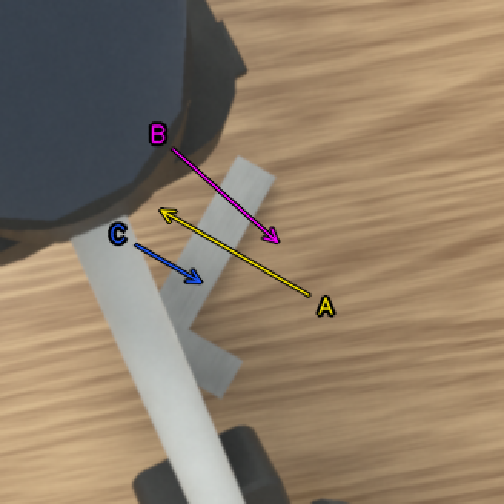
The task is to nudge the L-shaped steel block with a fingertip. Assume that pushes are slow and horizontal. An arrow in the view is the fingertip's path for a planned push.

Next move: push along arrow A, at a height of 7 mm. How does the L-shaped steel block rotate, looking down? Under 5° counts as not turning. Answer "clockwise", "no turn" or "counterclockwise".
counterclockwise
